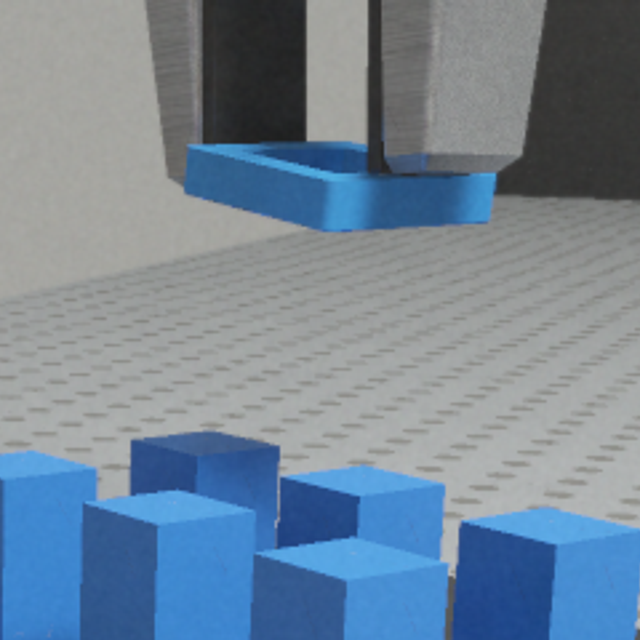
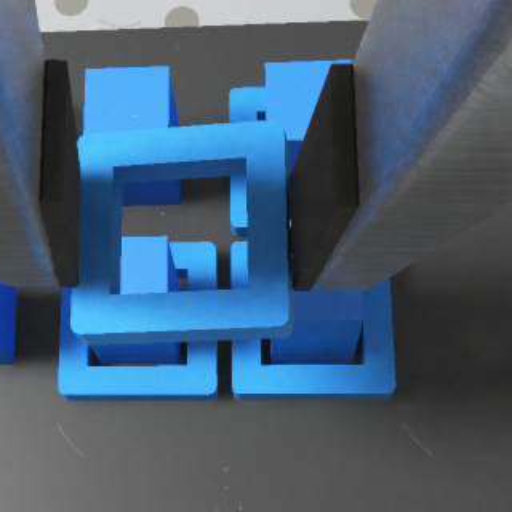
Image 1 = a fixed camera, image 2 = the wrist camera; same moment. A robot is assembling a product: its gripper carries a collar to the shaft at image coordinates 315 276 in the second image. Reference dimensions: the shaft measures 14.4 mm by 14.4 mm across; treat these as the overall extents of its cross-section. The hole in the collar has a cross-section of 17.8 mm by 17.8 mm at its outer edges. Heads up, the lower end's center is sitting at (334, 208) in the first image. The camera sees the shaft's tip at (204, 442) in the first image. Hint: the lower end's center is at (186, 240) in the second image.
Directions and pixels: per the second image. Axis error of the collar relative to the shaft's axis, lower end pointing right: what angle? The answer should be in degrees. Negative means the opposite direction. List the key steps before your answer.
Lower end at (186, 240)
10 mm back along its center line: (172, 215)
If it were straight, that would be at (181, 215)
The difference has a component of 8.6 px left
At about 7.91 px/mm, that's 8.6 / 7.91 = 1.1 mm
Its upper end leans asin(1.1 / 10) = 6° that way, so its lower end points right
So: 6
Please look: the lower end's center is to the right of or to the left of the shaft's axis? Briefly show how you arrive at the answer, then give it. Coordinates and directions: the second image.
Lower end at (186, 240), shaft at (315, 276)
Gap along the axis ≈ 32.3 mm
Pushed straight on, it lands at (200, 305)
Its miss has a component of 116.3 px left
Scale that way ≈ 6.35 px/mm
Offset = 116.3 / 6.35 = 18.3 mm
So: left
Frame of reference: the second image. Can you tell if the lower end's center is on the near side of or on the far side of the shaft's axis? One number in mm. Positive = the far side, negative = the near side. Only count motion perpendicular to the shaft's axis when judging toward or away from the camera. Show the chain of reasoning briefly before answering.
The second image: lower end at (186, 240), shaft at (315, 276)
The first image: lower end at (334, 208), shaft at (204, 442)
Let g be the gap along the axis, d the offset away from the second image's camera, and s the offset to the right in the second image
s ≈ -18.3 mm
In the second image it looks 2.9 mm out along the axis: 0.29 g + 0.94 d + 0.15 s = 2.9
In the first image it looks 29.9 mm out along the axis: 0.98 g - 0.12 d + 0.13 s = 29.9
Solving: g = 32.4 mm, d = -4.0 mm
So: -4.0
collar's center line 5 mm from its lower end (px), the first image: (339, 168)
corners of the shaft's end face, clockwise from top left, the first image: (130, 439), (212, 430), (280, 445), (197, 456)
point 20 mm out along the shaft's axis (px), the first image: (210, 294)
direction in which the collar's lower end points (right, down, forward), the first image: [-0.06, 0.93, 0.36]
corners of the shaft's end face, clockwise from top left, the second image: (268, 234), (359, 232), (363, 319), (270, 320)
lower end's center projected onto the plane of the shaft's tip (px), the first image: (321, 460)
